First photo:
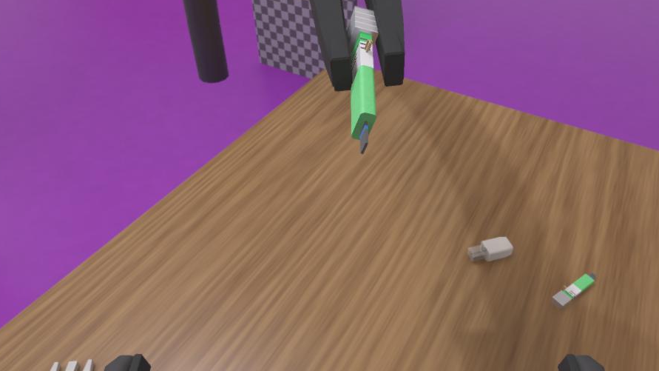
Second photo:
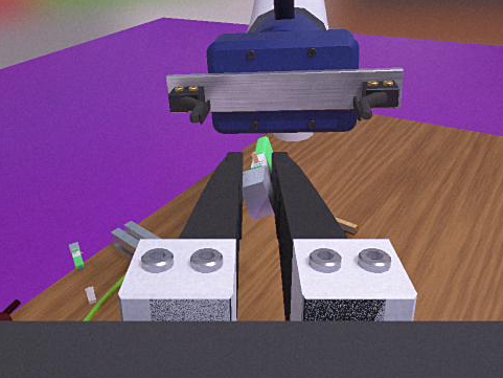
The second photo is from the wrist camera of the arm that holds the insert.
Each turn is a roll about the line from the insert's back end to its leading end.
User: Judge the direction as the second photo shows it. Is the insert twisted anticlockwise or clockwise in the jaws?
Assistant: Anticlockwise
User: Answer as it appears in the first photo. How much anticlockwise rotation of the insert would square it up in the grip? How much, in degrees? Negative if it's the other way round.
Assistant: 20
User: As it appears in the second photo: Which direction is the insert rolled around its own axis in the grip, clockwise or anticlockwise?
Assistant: Anticlockwise
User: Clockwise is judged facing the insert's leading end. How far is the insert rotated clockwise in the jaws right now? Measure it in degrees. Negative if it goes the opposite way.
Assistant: 20
